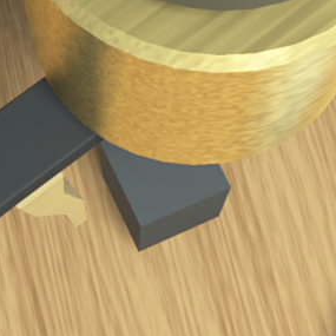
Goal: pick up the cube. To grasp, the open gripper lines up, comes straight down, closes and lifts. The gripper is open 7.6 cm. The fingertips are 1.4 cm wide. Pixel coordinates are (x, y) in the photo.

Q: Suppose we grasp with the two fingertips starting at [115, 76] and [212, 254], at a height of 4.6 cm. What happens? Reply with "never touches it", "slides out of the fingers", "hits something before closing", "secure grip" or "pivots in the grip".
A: never touches it
